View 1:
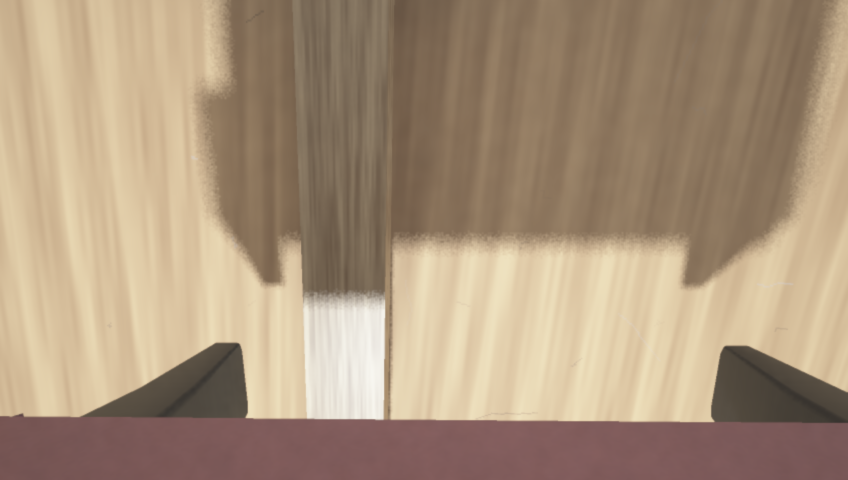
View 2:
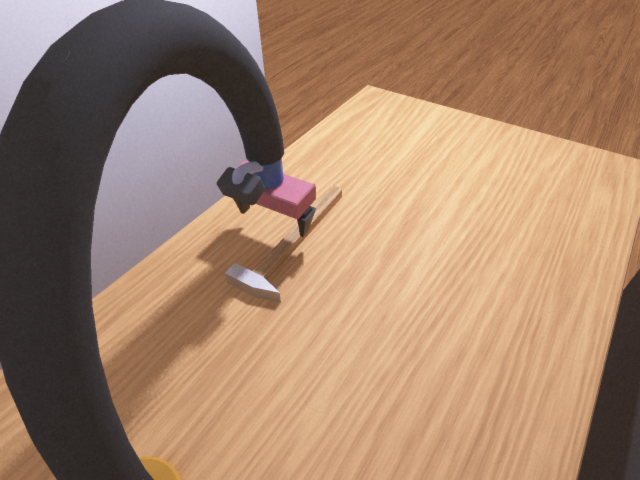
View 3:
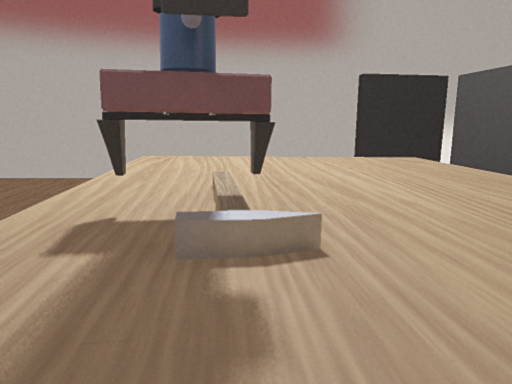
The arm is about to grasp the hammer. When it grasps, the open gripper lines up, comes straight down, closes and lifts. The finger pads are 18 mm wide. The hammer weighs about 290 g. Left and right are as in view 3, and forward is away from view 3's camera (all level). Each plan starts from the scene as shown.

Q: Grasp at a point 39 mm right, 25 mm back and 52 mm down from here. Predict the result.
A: A finger hits the table on the way in.

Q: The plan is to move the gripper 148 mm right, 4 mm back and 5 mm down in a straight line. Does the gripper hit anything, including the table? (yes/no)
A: no

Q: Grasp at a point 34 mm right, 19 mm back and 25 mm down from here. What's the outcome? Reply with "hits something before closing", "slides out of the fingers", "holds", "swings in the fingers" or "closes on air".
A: holds

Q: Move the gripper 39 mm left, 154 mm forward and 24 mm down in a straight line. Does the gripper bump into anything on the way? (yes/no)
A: yes

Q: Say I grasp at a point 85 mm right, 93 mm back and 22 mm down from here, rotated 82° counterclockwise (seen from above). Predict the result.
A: It's held firmly, and lifts cleanly.

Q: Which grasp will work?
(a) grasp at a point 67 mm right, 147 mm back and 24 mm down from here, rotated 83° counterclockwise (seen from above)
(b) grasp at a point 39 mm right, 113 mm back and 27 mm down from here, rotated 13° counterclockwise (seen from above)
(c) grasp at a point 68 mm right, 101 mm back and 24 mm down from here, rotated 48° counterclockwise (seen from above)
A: (c)

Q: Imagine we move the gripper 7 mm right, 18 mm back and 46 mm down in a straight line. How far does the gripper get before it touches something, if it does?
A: About 35 mm

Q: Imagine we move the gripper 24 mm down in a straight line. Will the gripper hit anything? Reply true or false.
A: false

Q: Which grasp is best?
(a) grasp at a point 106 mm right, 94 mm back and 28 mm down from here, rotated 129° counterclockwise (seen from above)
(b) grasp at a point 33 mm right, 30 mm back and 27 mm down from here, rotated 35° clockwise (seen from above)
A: (b)

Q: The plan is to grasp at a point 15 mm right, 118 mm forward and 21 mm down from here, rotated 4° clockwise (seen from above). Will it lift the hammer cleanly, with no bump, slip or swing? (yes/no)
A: no

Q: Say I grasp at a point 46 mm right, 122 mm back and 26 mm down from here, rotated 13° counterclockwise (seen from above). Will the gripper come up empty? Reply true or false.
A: true

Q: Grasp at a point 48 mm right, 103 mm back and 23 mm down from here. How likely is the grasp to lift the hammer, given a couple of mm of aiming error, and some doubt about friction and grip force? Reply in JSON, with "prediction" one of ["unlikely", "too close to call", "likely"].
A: {"prediction": "too close to call"}

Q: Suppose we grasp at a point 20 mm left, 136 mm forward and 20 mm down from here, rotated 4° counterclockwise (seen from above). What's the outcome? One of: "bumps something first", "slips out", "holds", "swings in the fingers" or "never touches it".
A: swings in the fingers
